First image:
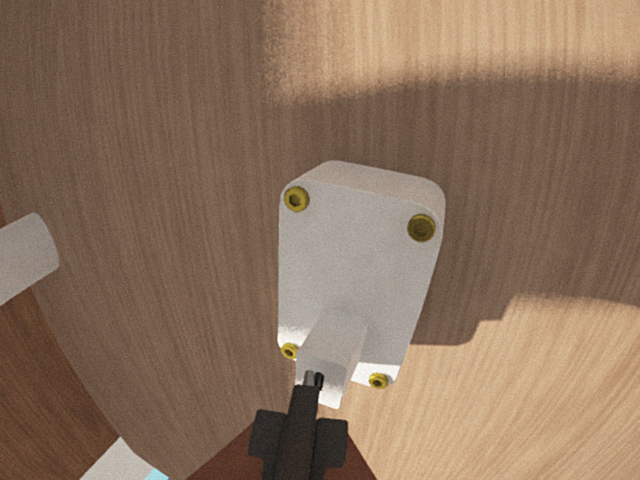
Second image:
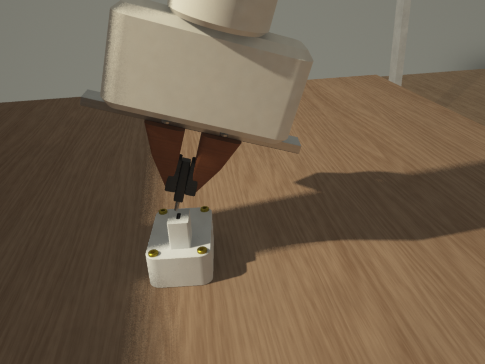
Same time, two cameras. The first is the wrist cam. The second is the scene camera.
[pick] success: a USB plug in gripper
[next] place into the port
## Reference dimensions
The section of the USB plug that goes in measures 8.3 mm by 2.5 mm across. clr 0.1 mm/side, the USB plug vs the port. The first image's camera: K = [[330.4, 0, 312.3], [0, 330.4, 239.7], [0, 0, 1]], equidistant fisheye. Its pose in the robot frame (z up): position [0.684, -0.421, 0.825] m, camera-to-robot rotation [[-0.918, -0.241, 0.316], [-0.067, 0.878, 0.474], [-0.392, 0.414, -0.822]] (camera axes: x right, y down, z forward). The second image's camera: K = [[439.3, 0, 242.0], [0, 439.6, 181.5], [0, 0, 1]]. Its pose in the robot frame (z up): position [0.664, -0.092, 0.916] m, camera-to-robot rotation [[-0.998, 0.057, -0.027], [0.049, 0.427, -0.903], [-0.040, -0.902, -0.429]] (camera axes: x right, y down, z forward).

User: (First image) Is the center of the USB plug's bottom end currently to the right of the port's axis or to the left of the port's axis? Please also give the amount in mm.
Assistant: 2.3 mm left

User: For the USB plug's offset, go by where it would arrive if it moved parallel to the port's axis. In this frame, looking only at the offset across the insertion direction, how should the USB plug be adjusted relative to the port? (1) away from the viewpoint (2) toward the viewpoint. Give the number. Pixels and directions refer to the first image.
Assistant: 1

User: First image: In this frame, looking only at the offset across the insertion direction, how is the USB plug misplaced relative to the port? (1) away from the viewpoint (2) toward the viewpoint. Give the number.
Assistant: 2

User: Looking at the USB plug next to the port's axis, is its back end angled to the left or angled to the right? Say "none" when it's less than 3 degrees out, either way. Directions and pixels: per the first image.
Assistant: Right

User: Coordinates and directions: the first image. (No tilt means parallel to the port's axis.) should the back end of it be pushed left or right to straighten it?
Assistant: left

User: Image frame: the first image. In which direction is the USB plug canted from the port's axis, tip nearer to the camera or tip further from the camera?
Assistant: Further

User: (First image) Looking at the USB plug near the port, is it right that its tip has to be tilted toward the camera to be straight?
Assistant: Yes
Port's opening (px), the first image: (318, 381)
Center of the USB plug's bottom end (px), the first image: (309, 381)
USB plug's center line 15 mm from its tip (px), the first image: (301, 425)
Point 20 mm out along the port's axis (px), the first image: (285, 440)
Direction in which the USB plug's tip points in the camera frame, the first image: [0.10, -0.32, 0.94]
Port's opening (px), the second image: (178, 216)
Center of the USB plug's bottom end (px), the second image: (176, 209)
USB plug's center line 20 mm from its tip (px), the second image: (182, 181)
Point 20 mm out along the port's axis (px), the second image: (175, 189)
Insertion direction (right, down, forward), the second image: [0.04, 0.90, 0.43]
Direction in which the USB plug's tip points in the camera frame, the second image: [-0.24, 0.94, 0.25]
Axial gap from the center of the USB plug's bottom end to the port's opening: 3.4 mm
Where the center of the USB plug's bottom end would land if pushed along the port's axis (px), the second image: (176, 213)
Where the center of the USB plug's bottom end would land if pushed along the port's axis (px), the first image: (314, 371)
